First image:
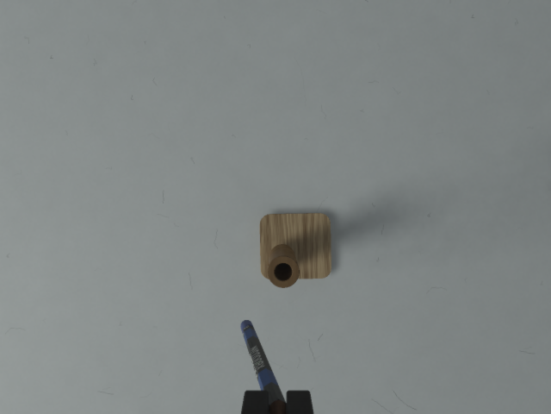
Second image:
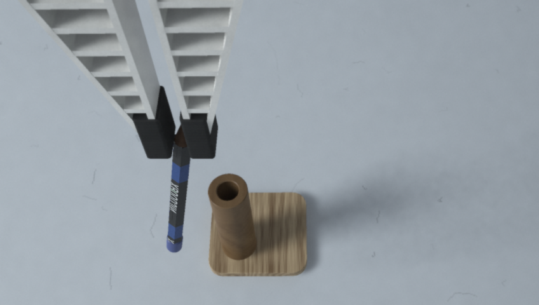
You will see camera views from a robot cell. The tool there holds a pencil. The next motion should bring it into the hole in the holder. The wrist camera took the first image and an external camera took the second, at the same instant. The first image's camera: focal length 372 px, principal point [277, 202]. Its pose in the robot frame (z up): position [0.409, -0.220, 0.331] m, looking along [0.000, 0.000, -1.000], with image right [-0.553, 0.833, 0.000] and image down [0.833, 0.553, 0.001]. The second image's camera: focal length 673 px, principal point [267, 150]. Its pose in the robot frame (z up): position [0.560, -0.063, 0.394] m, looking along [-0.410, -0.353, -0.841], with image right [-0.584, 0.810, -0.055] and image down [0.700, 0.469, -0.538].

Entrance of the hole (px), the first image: [283, 271]
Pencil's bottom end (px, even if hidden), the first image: [246, 325]
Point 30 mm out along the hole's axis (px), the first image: [284, 282]
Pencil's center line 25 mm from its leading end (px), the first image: [251, 339]
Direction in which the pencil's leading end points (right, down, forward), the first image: [-0.20, 0.00, 0.98]
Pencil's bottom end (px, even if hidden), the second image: [174, 246]
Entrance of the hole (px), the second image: [227, 190]
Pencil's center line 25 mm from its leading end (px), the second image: [176, 224]
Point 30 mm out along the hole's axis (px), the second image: [221, 159]
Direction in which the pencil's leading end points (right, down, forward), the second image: [-0.15, 0.52, 0.84]
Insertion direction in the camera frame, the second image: [0.06, 0.54, 0.84]
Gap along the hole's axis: 0.0033 m
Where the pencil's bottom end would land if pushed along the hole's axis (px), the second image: [175, 249]
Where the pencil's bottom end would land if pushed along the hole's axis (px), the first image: [246, 323]
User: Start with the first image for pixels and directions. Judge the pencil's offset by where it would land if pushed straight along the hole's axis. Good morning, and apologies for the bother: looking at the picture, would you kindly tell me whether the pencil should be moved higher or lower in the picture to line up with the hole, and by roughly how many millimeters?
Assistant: Higher, by 33.1 mm
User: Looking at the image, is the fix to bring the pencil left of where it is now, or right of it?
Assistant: The fix is to bring it right.
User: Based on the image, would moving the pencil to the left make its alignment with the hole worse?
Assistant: Yes
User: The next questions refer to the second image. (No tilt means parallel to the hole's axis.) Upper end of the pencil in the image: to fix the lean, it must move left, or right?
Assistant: left
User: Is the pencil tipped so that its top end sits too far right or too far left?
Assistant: right
